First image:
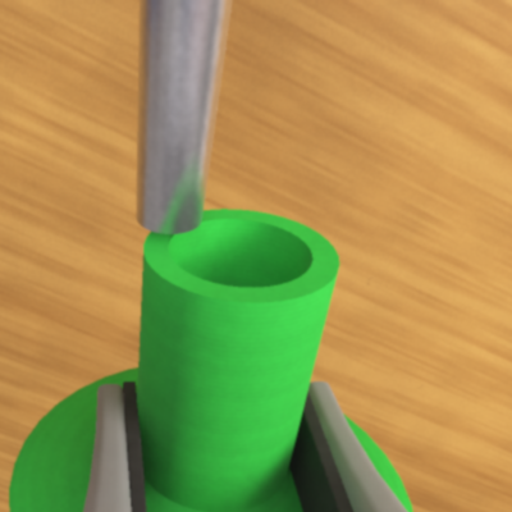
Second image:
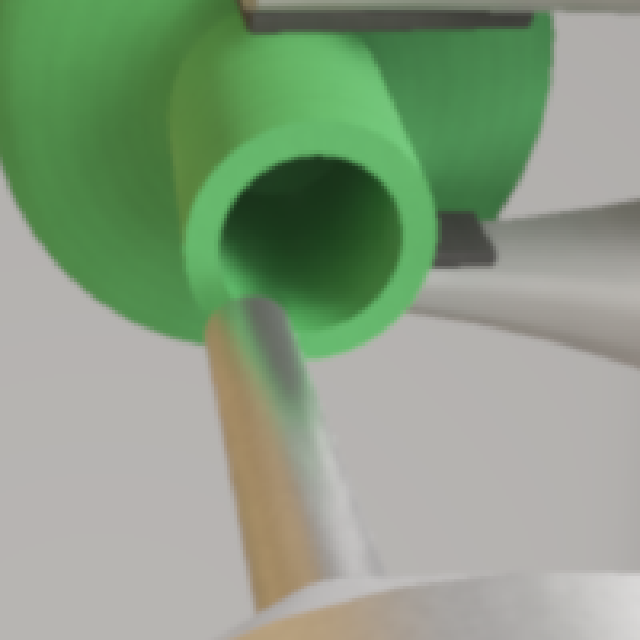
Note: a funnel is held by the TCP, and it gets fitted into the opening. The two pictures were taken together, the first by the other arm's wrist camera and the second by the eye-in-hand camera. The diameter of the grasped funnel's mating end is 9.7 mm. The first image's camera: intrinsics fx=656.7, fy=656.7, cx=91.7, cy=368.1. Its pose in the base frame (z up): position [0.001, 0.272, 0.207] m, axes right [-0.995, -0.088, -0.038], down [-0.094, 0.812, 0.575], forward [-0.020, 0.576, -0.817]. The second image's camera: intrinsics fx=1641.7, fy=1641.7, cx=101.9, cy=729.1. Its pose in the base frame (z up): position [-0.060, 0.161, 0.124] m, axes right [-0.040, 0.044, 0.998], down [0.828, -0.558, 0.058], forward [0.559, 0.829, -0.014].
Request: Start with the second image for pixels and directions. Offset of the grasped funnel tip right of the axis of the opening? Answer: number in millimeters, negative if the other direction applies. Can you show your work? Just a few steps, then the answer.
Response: Tip at (247, 336), opening at (310, 246)
Gap along the axis ≈ 1.6 mm
Pushed straight in, it lands at (246, 328)
Its miss has a component of 79.8 px left
Scale that way ≈ 11.54 px/mm
Offset = 79.8 / 11.54 = 6.9 mm
Final answer: -6.9
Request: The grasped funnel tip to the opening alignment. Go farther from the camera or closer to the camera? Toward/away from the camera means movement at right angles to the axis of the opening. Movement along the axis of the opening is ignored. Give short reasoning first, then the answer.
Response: The second image: tip at (247, 336), opening at (310, 246)
The first image: tip at (168, 217), opening at (239, 250)
Let g be the gap along the axis, d the offset away from the second image's camera, and s the offset to the right in the second image
s ≈ -6.9 mm
In the second image it looks 5.8 mm out along the axis: 0.41 g + 0.91 d + 0.05 s = 5.8
In the first image it looks 2.9 mm out along the axis: 0.89 g - 0.23 d - 0.41 s = 2.9
Solving: g = 1.6 mm, d = 6.0 mm
Final answer: Closer
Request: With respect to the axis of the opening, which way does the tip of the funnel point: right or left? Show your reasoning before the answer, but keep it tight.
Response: Tip at (247, 336)
30 mm back along its center line: (298, 517)
If it were straight, that would be at (280, 519)
The difference has a component of 18.3 px right
At about 13.56 px/mm, that's 18.3 / 13.56 = 1.3 mm
Its tail end leans asin(1.3 / 30) = 2° that way, so its tip points left
Final answer: Left
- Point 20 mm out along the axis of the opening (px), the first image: (266, 60)
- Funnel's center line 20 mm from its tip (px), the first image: (182, 32)
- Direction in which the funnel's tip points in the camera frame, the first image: [0.01, 0.75, 0.66]
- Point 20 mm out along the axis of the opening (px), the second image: (338, 352)
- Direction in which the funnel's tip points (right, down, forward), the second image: [-0.06, -0.63, 0.77]
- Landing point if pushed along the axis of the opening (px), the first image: (168, 230)
